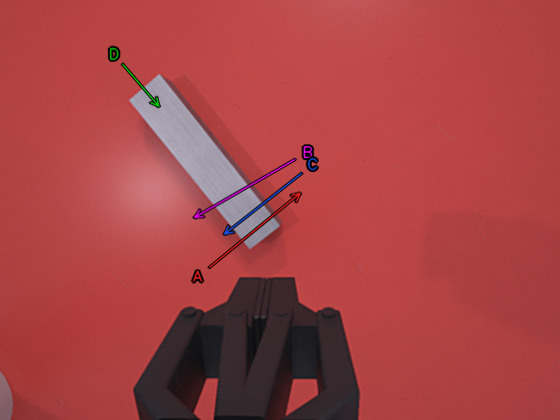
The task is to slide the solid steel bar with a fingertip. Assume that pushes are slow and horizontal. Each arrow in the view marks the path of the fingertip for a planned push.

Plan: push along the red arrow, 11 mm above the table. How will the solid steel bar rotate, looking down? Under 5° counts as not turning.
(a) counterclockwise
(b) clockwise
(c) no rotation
a
